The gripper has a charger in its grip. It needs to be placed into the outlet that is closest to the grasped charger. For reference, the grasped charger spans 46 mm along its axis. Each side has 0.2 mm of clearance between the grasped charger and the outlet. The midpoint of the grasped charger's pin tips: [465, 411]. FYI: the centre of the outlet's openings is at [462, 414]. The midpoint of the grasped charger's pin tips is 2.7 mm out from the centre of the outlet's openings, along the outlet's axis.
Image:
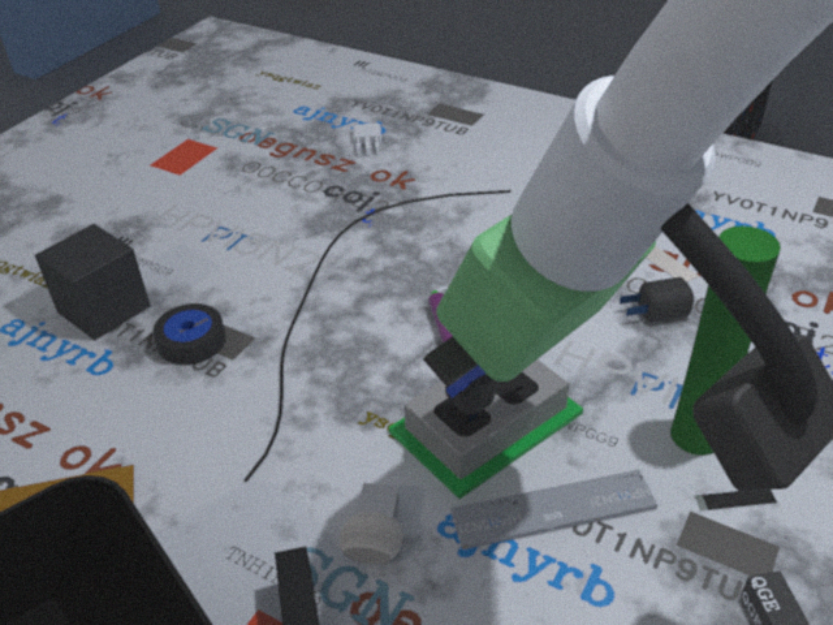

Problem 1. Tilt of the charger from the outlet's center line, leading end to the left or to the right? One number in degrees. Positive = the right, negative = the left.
-6.9
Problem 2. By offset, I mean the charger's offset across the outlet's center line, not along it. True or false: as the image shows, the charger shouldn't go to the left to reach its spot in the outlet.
False
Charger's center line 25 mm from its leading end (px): [471, 385]
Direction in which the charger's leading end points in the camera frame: [-0.09, 0.65, 0.75]
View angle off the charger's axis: 36.0°
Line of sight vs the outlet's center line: 42.2°
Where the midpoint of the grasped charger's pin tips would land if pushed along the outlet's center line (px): [465, 414]
